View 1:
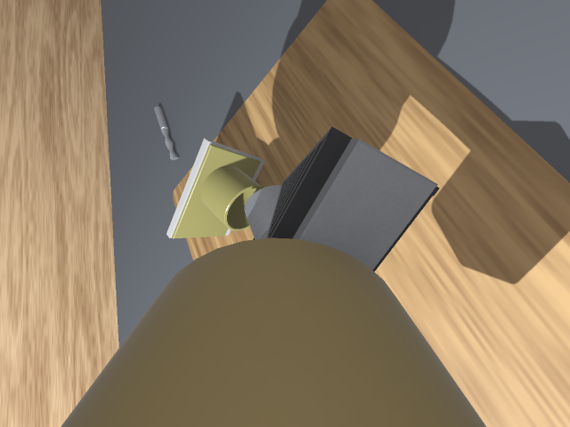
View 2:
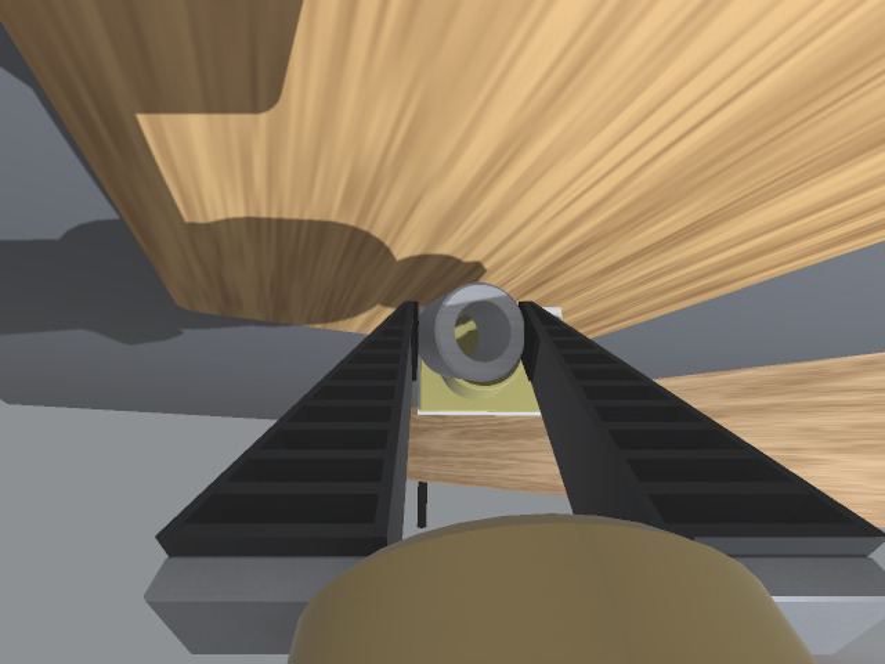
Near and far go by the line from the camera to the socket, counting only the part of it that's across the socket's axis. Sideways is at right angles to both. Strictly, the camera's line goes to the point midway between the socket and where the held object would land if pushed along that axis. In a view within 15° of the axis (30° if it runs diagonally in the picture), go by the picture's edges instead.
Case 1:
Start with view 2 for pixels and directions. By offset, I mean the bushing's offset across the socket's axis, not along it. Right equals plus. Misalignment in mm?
-12.4 mm

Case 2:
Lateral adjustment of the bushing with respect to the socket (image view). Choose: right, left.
Right

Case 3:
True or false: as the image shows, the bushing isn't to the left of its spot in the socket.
False

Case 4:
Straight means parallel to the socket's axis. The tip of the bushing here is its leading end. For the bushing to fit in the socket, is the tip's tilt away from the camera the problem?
Yes

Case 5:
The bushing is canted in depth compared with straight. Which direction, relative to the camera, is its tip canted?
Away from the camera

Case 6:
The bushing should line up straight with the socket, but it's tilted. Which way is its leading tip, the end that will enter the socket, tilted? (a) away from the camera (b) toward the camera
a

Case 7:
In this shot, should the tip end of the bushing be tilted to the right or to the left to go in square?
It should be tilted to the right.
